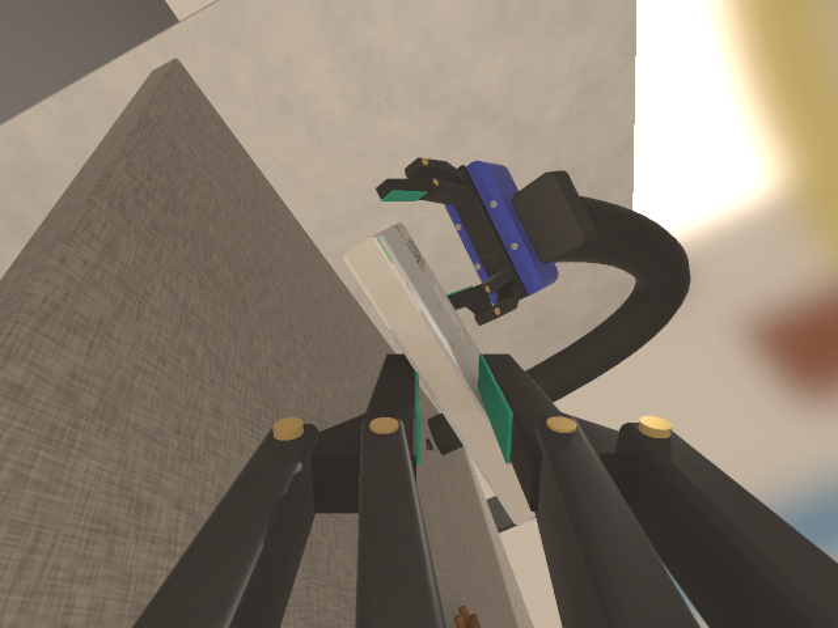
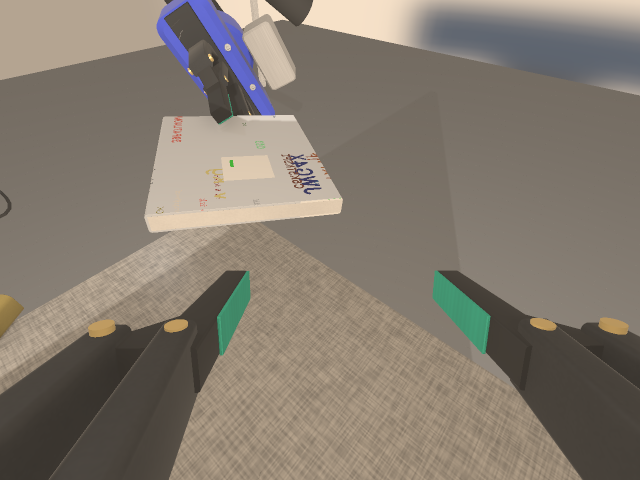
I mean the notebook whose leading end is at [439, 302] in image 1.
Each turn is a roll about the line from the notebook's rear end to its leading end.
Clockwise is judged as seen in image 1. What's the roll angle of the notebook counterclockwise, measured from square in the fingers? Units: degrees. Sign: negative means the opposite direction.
+31.5
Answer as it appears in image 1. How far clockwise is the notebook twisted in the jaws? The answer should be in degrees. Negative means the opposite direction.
-31.5
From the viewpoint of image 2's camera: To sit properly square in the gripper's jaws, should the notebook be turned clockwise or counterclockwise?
counterclockwise
